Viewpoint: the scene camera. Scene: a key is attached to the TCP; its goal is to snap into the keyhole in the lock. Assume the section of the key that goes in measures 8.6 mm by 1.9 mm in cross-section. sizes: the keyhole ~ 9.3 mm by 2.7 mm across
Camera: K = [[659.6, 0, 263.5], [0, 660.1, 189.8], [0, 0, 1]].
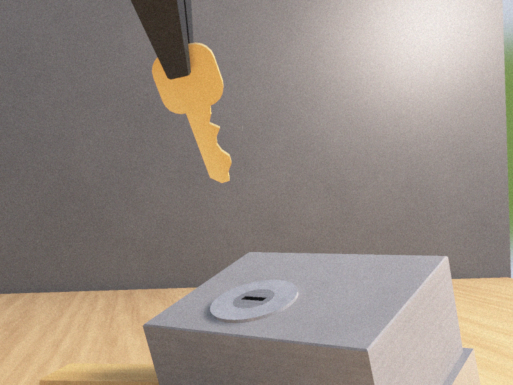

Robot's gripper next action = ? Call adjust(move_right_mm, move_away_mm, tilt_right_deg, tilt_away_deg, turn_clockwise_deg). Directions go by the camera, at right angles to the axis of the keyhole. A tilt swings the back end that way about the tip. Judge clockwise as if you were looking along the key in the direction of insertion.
adjust(0.0, -1.0, 6, 7, 33)
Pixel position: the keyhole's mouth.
(253, 298)
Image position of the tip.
(225, 180)
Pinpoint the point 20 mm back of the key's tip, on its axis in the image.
(205, 124)
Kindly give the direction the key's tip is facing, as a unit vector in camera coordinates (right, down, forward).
[0.31, 0.88, 0.36]
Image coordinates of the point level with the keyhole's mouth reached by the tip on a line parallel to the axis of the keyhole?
(253, 297)
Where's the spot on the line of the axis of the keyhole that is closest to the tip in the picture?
(225, 181)
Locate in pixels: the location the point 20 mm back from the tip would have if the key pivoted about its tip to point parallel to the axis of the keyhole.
(211, 121)
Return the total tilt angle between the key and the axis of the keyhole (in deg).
10
